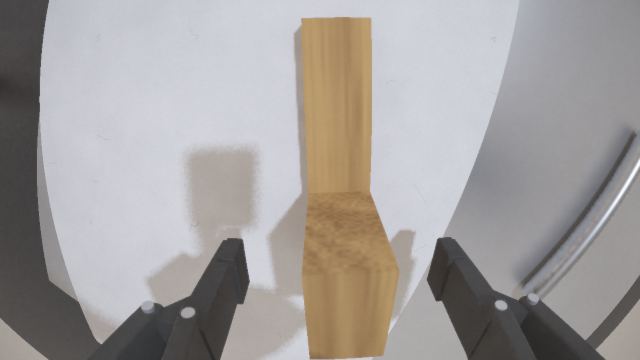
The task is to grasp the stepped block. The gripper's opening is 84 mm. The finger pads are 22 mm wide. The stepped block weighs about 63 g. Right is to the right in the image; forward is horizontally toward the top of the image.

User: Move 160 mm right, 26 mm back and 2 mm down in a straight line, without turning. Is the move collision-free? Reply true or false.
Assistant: false
